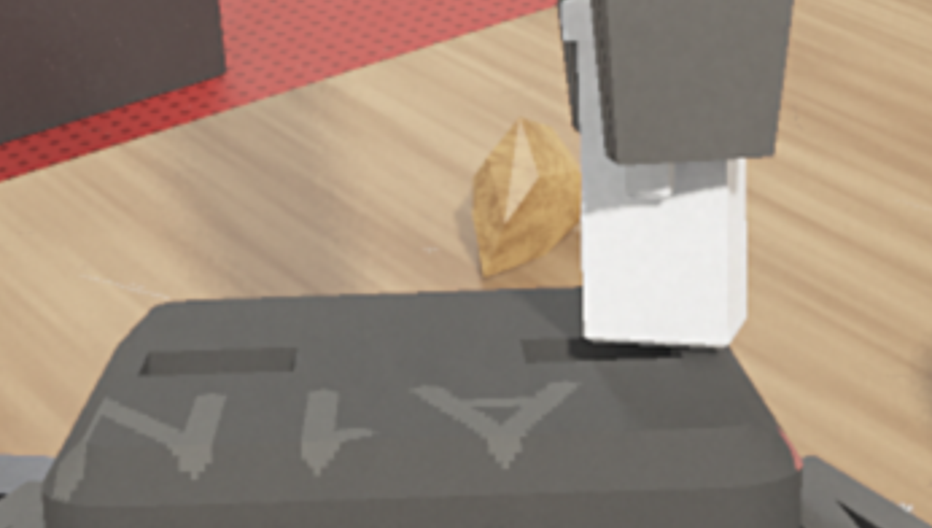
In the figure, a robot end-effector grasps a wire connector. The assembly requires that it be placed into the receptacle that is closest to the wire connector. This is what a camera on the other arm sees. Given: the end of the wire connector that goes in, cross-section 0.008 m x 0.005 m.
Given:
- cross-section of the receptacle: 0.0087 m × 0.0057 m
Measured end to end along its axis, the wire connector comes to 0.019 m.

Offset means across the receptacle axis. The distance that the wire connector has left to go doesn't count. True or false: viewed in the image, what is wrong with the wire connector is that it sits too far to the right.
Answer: True

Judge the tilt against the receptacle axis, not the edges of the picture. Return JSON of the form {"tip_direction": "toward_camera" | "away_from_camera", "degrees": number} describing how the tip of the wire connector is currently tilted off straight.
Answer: {"tip_direction": "away_from_camera", "degrees": 4}

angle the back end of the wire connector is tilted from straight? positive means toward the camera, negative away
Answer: +4°

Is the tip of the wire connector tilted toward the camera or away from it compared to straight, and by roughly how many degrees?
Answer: Away from the camera, 4°
